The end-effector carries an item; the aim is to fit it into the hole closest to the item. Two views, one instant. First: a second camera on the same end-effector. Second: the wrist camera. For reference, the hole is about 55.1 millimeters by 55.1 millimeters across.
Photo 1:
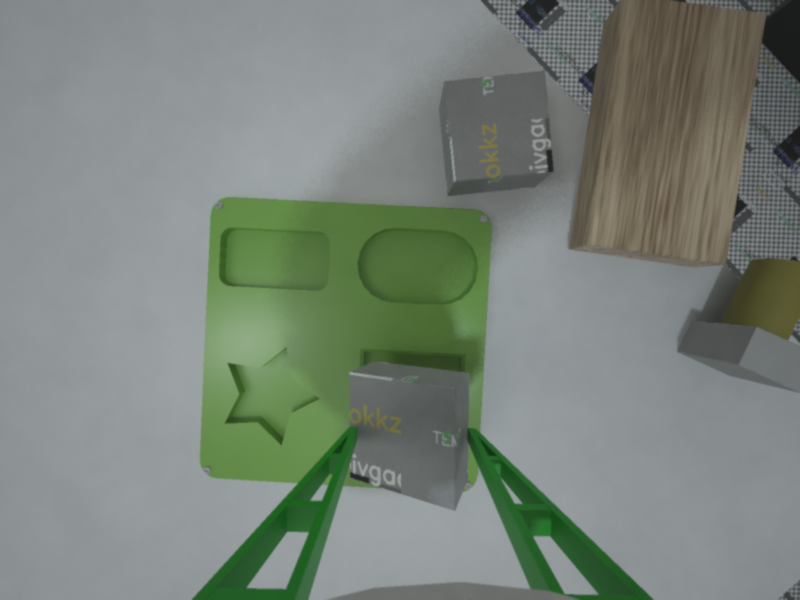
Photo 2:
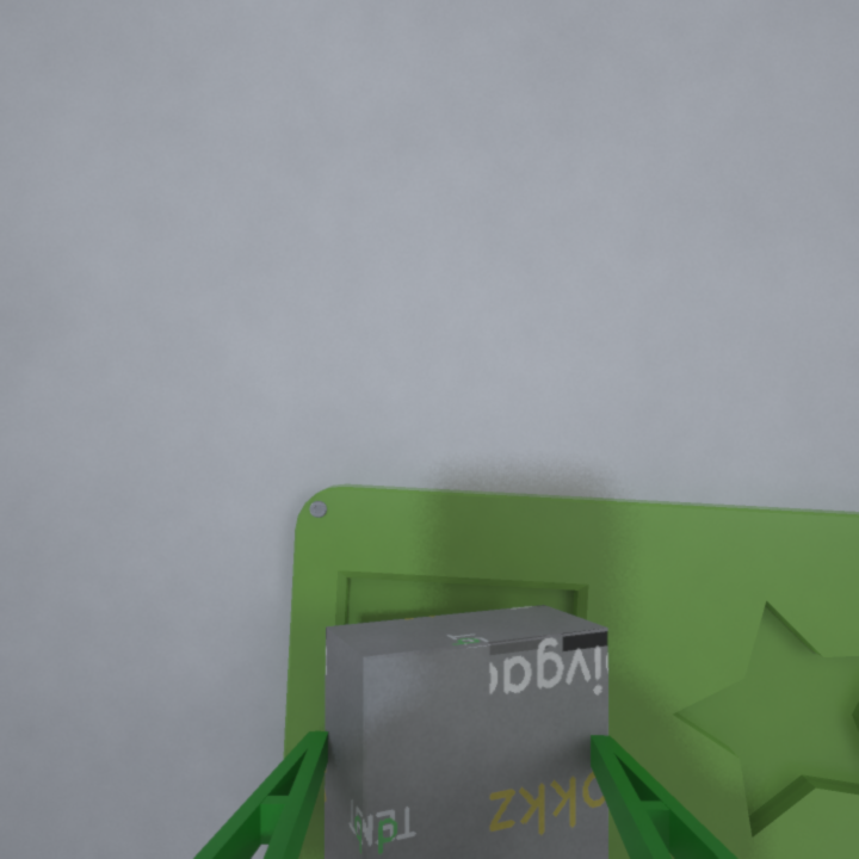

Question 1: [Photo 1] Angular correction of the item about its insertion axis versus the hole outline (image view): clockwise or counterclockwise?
clockwise
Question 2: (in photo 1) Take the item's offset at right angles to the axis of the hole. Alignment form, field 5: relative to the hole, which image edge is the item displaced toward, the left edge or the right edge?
Right edge
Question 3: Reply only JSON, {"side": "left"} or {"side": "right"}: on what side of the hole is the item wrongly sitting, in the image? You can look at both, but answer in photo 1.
{"side": "right"}
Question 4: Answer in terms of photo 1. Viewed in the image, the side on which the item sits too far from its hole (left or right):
Right
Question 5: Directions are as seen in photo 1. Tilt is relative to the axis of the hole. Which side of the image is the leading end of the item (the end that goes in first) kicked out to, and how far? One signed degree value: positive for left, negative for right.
-25°
